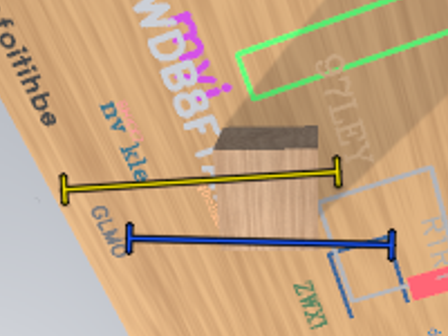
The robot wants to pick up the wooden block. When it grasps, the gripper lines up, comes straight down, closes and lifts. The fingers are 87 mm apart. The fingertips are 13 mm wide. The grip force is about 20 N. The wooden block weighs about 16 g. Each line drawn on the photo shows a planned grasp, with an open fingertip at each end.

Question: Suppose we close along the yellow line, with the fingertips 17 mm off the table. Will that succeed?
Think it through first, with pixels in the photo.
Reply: Open fingertips: [64, 189] and [337, 171]
Way in: clear.
The fingers overlap it by 9 mm from their tips.
Width at the pads: 31 mm
Once gripped, the pads press on it head-on.
Weight: about 16 g
Center of mass: [269, 187], 5 mm horizontally from the middle of where it's gripped
The pads can hold that.
Answer: Yes.
